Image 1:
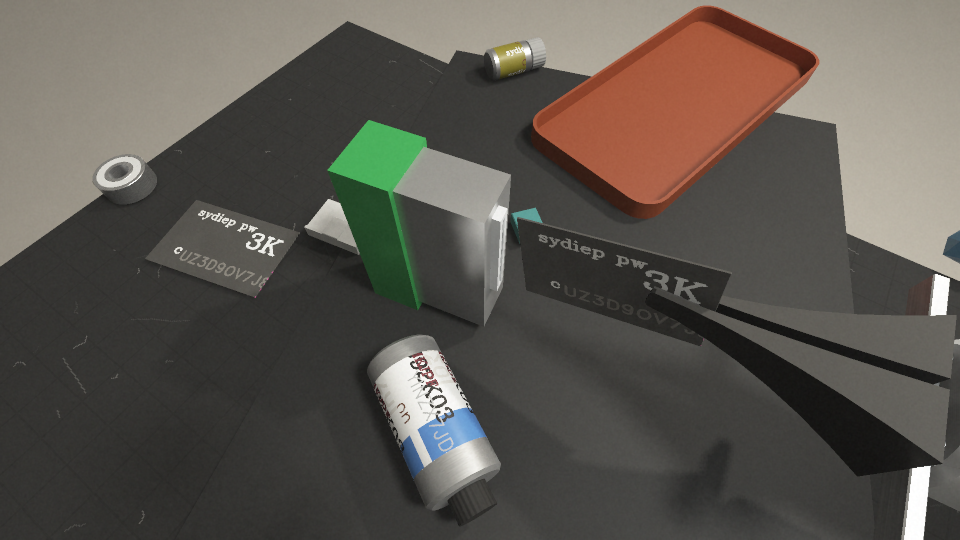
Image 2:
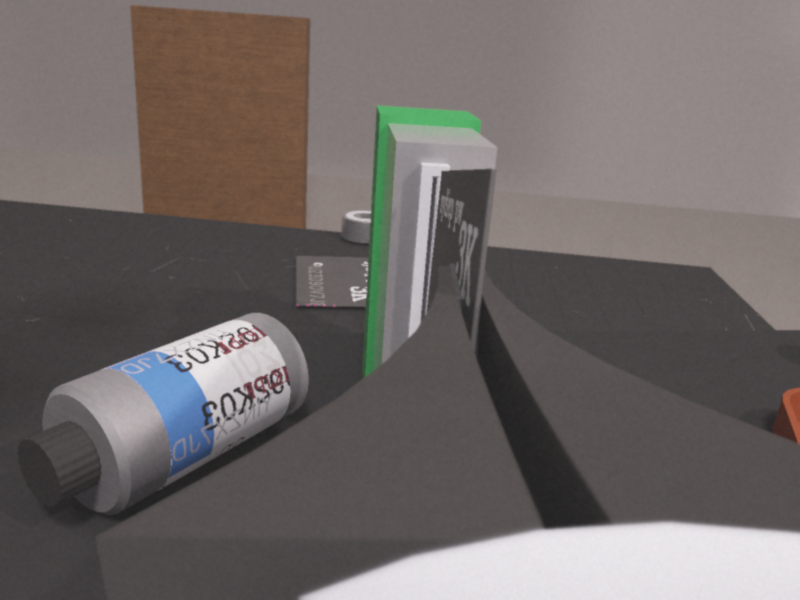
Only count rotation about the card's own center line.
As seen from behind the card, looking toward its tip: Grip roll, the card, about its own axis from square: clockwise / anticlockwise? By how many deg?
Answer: clockwise, 5.3°

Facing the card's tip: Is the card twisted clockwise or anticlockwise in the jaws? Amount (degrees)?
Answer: anticlockwise, 5.3°
